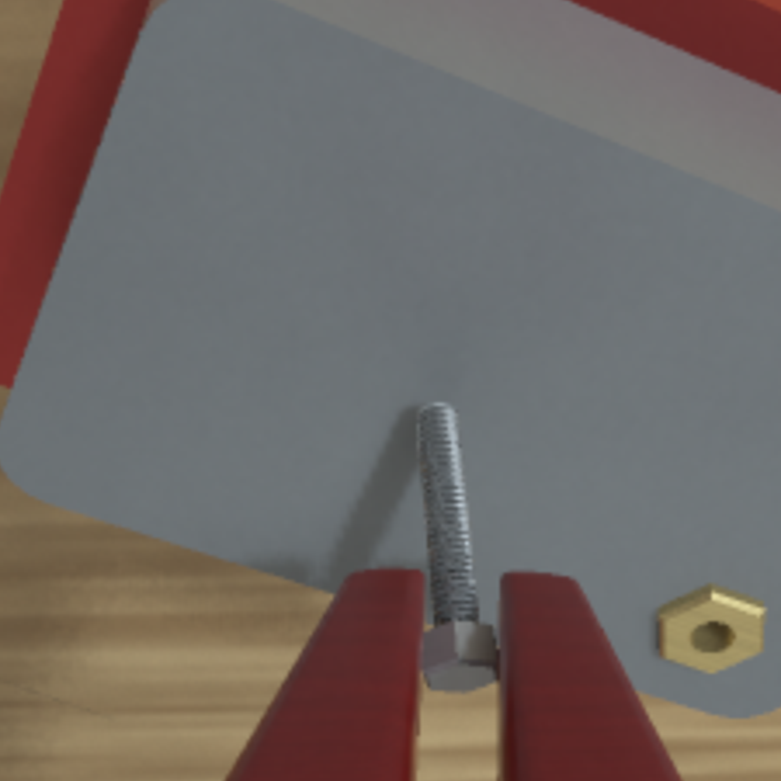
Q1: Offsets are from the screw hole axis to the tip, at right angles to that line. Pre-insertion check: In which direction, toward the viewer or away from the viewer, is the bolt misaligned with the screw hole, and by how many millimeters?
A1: Toward the viewer, 25 mm
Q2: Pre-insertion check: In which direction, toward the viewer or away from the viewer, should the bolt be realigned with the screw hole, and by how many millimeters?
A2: Away from the viewer, 25 mm
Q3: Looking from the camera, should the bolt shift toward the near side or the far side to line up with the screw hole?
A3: Far side
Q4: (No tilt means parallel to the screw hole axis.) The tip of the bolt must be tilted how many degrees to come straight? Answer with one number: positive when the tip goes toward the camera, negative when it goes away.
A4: -19°
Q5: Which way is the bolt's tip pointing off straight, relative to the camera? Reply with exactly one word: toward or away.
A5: toward
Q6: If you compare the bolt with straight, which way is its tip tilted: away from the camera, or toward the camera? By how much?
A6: Toward the camera, 19 degrees
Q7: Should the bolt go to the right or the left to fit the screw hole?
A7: It should go to the right.
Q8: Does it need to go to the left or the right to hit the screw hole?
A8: right
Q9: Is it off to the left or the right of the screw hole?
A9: left
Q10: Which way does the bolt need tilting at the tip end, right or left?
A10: Right
